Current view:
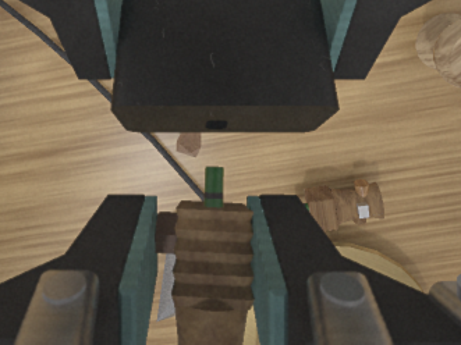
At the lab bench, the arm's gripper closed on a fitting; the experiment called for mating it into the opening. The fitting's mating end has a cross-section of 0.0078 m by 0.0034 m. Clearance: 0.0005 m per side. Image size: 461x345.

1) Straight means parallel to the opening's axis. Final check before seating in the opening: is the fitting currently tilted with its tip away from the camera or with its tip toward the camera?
It is tilted with its tip 6° toward the camera.
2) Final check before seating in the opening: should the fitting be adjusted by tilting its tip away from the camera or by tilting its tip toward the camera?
It should be adjusted by tilting its tip 6° away from the camera.
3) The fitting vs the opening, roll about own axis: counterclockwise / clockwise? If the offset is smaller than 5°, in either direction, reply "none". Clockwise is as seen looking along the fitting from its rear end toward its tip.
none
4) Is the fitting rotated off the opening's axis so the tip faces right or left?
Right
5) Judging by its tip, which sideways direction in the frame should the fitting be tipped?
Left
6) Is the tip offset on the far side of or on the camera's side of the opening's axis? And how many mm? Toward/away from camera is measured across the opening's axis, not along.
4 mm to the camera's side
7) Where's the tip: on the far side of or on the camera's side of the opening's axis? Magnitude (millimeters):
4 mm to the camera's side
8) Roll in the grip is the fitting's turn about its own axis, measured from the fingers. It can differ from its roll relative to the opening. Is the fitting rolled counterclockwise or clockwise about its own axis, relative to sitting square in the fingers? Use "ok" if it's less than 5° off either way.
ok
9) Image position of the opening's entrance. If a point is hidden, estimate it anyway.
(216, 125)
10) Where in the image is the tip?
(214, 166)
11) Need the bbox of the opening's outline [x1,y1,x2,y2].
[205, 120, 228, 129]
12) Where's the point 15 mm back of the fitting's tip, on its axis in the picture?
(212, 260)
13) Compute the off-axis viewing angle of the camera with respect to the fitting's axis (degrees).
89
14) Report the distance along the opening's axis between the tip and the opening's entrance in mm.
9 mm
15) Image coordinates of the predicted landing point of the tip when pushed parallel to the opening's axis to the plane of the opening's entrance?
(213, 120)
